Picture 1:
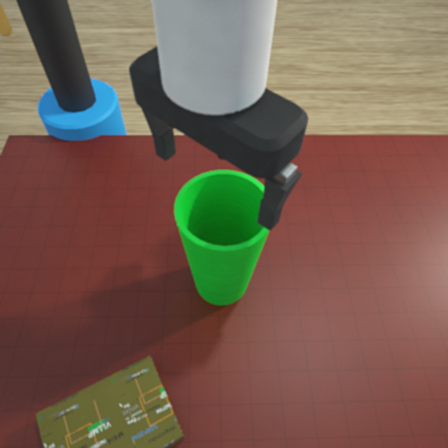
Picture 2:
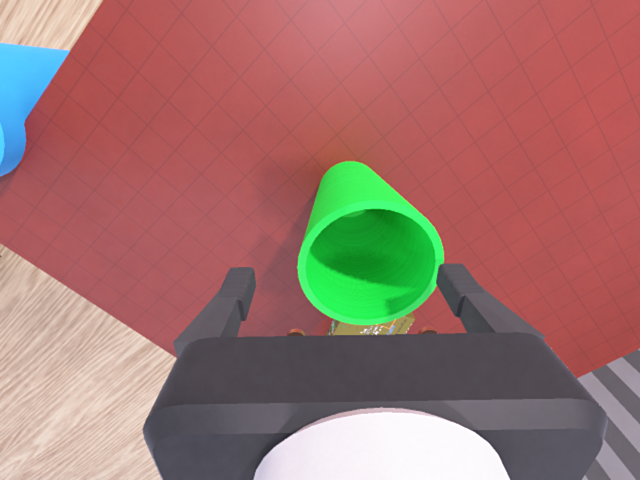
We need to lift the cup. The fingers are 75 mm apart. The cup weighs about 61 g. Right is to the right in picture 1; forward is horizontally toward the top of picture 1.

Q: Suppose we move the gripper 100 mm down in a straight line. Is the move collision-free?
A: No.
